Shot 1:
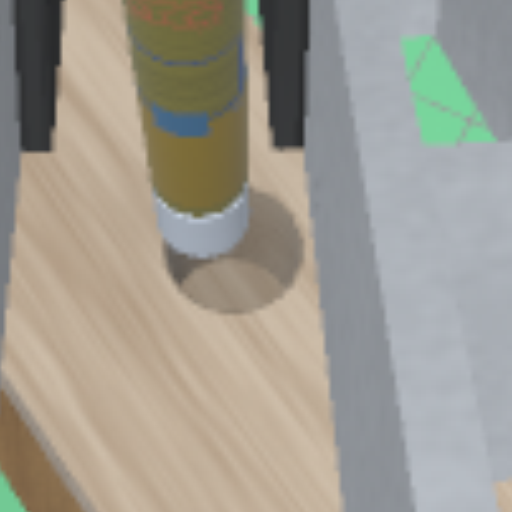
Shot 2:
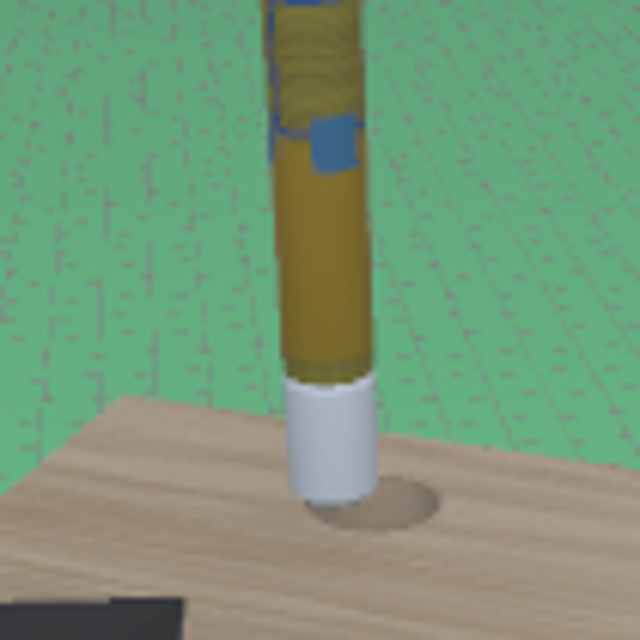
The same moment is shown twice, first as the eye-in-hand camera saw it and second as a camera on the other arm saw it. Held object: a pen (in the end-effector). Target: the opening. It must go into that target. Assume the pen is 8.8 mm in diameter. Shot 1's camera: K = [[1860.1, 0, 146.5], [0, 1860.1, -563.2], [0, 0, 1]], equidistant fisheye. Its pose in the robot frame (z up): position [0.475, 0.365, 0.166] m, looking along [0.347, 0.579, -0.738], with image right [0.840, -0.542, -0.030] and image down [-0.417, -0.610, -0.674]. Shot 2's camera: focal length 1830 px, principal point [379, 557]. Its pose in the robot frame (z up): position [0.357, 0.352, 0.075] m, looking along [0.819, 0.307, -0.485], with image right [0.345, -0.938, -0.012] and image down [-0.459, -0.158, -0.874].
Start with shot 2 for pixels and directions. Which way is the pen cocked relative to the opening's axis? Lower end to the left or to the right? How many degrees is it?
1° right

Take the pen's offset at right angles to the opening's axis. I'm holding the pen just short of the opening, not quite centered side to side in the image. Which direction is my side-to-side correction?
Rightward.

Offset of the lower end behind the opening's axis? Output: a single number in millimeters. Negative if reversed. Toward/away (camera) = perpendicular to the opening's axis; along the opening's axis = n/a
+0.7

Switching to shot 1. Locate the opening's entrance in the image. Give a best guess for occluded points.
[233, 247]

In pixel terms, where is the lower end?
[203, 217]

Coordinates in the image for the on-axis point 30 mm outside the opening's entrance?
[237, 137]

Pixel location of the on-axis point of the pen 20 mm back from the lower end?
[197, 145]

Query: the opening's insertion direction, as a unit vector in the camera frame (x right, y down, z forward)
[0.03, 0.67, 0.74]

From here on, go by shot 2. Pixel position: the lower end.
[334, 491]

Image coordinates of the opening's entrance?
[374, 500]

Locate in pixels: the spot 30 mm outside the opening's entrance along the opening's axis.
[370, 206]

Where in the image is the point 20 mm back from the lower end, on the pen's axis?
[325, 301]

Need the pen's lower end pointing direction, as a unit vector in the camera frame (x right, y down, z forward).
[0.03, 0.87, 0.50]

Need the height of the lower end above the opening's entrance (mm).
0.8

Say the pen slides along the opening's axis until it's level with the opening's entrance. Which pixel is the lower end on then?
[334, 498]

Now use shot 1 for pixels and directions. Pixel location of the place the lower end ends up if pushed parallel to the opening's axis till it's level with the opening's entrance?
[203, 219]

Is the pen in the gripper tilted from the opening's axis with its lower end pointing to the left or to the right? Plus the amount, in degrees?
1° right
